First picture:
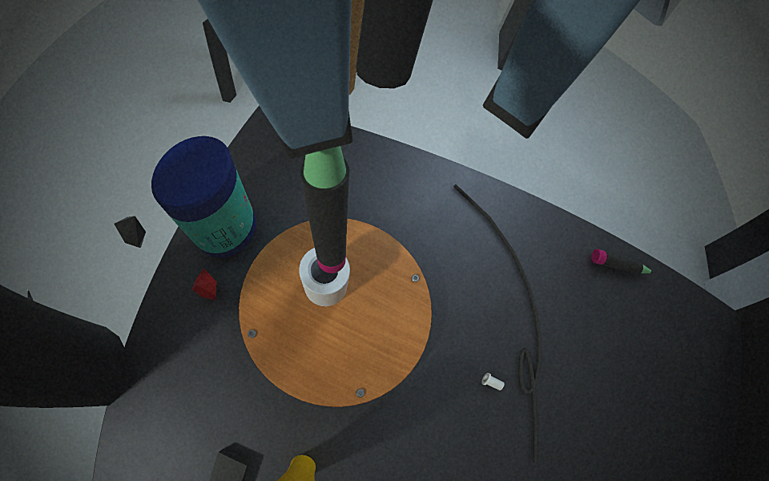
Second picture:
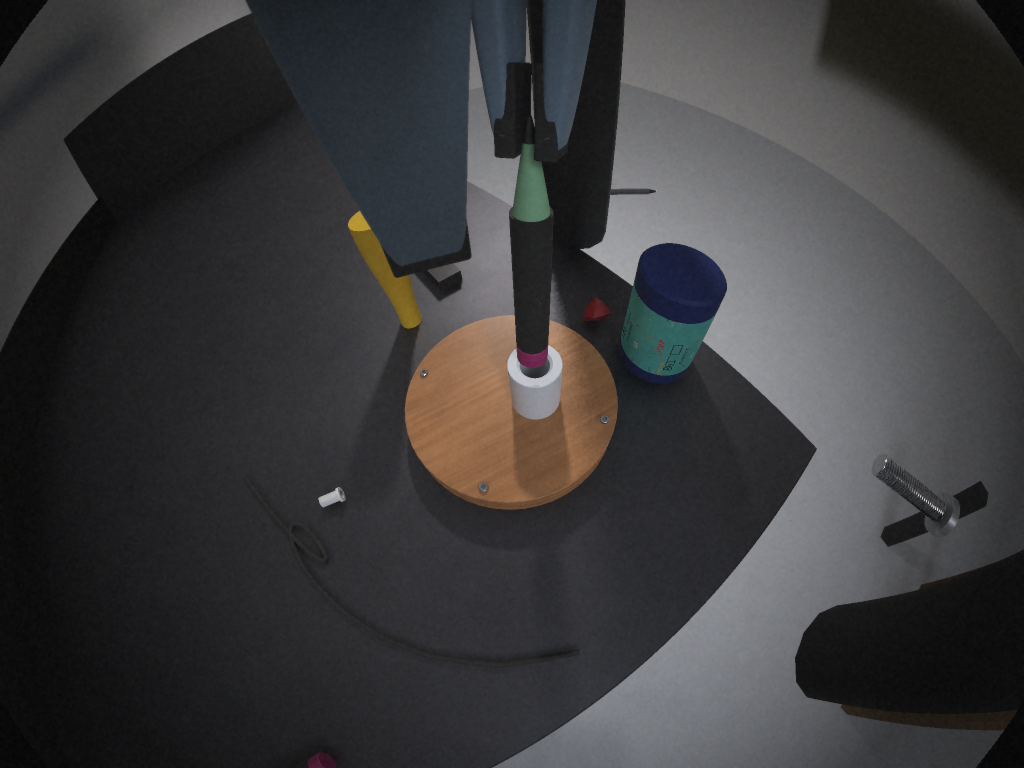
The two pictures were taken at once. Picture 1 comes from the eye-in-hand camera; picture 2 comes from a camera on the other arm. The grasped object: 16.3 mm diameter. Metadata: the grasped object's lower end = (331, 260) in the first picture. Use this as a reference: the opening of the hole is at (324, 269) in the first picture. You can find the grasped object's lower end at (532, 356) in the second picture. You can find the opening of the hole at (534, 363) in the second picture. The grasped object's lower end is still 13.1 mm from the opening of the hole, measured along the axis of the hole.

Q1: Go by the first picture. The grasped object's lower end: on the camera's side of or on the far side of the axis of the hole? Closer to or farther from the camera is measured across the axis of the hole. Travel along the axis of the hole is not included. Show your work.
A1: The first picture: bottom at (331, 260), hole at (324, 269)
The second picture: bottom at (532, 356), hole at (534, 363)
Let g be the gap along the axis, d the offset away from the first picture's camera, and s the offset to the right in the first picture
s ≈ 4.4 mm
In the first picture it looks 5.0 mm out along the axis: 0.3 g + 0.95 d - 0.04 s = 5.0
In the second picture it looks 3.8 mm out along the axis: 0.57 g - 0.41 d - 0.71 s = 3.8
Solving: g = 13.1 mm, d = 1.3 mm
=> Far side
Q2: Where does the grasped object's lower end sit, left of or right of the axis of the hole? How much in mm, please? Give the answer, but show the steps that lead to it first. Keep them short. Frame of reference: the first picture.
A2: Bottom at (331, 260), hole at (324, 269)
Gap along the axis ≈ 13.1 mm
Pushed straight in, it lands at (331, 267)
Its miss has a component of 7.2 px right
Scale that way ≈ 1.62 px/mm
Offset = 7.2 / 1.62 = 4.4 mm
=> 4.4 mm right
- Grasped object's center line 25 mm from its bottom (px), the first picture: (330, 243)
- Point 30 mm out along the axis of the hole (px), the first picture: (323, 251)
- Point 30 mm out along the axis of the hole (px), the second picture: (533, 329)
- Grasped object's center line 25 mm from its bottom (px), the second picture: (532, 324)
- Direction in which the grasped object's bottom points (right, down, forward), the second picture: [0.04, 0.55, 0.83]
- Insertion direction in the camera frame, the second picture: [0.07, 0.53, 0.85]
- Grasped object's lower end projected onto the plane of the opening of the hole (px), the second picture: (532, 370)
